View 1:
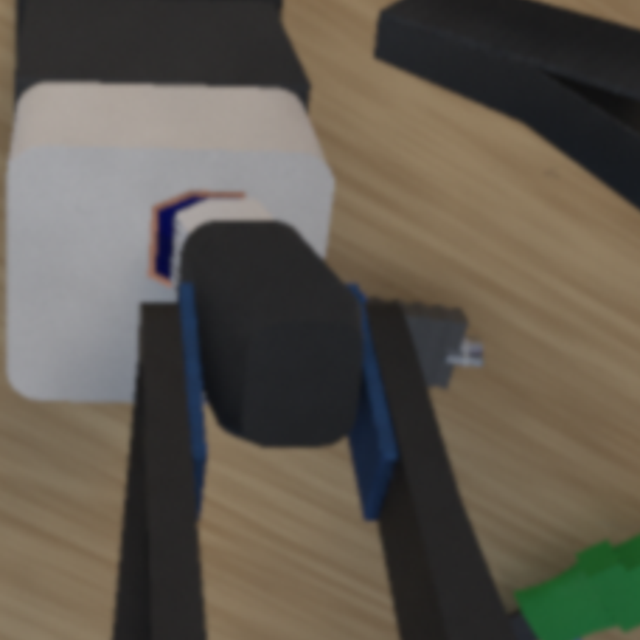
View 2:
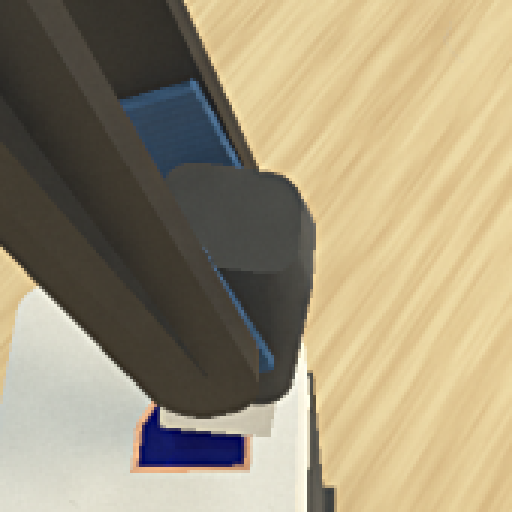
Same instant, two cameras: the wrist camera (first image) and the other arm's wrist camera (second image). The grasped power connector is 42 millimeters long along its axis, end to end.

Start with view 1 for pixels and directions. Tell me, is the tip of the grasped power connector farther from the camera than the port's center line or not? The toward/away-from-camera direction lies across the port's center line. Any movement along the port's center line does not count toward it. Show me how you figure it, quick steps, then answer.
View 1: tip at [212, 249], port at [195, 243]
View 2: tip at [219, 396], port at [193, 431]
Let g be the gap along the axis, d the offset away from view 1's camera, and s the offset to the right in view 1
s ≈ 2.4 mm
In view 1 it looks 1.2 mm out along the axis: 0.5 g + 0.87 d - 0.01 s = 1.2
In view 2 it looks 4.8 mm across the axis (right is positive): -1.0 d - 0.07 s = 4.8
Solving: g = 11.1 mm, d = -5.0 mm
Final answer: no
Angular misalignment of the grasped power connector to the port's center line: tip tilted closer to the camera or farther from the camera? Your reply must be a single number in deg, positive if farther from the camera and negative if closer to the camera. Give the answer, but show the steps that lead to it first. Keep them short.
Tip at [212, 249]
30 mm back along its center line: [271, 337]
If it were straight, that would be at [236, 374]
The difference has a component of 27.4 px closer to the camera
At about 6.98 px/mm, that's 27.4 / 6.98 = 3.9 mm
Its back end leans asin(3.9 / 30) = 7° that way, so its tip points farther from the camera
Final answer: 7
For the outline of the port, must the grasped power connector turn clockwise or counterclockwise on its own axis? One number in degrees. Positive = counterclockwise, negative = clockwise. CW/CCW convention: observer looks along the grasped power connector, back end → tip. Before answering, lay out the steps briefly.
Across its tip, its midline runs from [173, 249] to [251, 249]
Matched to the port, that would run from [173, 250] to [251, 247]
So it's rolled about 2° clockwise
Final answer: 2
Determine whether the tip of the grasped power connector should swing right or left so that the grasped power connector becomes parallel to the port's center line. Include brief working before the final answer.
Tip at [212, 249]
30 mm back along its center line: [271, 337]
If it were straight, that would be at [236, 374]
The difference has a component of 40.0 px right
At about 8.43 px/mm, that's 40.0 / 8.43 = 4.7 mm
Its back end leans asin(4.7 / 30) = 9° that way, so its tip points left
Final answer: right
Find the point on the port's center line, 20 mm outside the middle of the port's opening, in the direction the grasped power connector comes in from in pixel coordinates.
[207, 314]
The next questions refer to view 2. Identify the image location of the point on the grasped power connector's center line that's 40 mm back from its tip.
[230, 229]
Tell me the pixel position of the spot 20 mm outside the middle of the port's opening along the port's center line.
[171, 352]
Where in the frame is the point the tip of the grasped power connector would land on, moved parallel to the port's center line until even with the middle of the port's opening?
[228, 438]
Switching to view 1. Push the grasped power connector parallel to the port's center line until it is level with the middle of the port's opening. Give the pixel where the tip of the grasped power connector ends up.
[205, 212]
